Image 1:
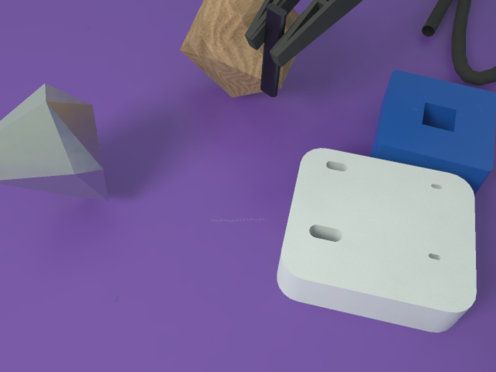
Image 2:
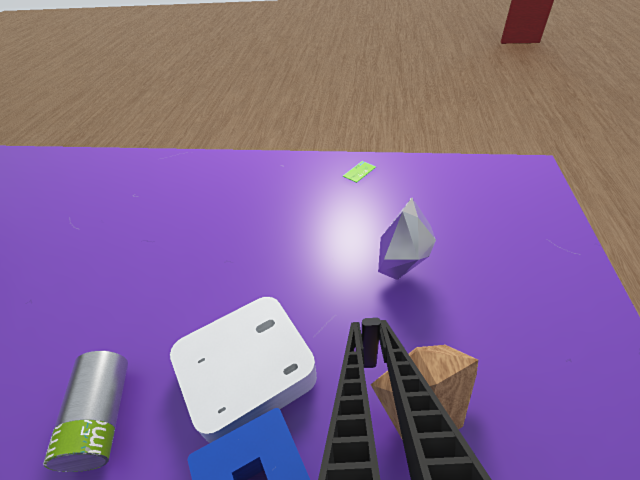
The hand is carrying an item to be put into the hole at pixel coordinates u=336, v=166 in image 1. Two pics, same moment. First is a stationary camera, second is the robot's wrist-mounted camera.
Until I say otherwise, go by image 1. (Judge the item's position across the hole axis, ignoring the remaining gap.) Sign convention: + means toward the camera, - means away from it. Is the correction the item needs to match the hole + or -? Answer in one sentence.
The correction is +.
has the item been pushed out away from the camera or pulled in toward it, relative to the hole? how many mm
pushed out away from the camera, 24.1 mm
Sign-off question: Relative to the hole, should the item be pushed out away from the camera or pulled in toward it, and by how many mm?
In toward the camera, 24.1 mm
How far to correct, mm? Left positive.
-31.1 mm
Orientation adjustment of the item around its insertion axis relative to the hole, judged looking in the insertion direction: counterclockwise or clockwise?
counterclockwise
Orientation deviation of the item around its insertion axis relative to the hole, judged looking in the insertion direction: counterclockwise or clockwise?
clockwise
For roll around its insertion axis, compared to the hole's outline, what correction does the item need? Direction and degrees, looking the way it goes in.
Counterclockwise 30°
